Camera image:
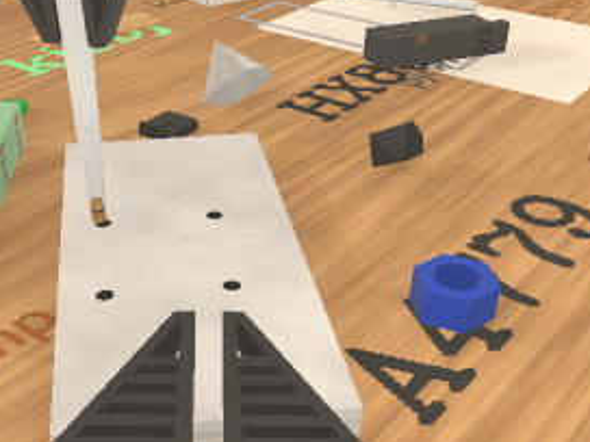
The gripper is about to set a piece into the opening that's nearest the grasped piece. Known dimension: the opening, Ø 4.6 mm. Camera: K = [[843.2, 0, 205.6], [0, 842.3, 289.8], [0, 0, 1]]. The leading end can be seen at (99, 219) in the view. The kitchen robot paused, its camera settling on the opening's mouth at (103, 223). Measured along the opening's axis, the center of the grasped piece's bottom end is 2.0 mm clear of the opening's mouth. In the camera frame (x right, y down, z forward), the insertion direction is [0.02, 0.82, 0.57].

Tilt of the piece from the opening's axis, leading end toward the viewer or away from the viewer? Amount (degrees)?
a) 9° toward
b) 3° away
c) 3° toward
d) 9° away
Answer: b
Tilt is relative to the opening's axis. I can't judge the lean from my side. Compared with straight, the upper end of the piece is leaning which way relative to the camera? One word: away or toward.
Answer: toward
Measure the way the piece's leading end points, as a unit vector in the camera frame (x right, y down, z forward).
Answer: [0.03, 0.79, 0.62]
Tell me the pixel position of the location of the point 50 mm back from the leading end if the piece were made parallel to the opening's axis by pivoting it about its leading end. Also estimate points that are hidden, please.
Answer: (81, 47)
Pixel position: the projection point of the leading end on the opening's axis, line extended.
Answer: (102, 217)
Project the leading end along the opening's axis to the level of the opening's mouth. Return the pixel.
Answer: (99, 225)
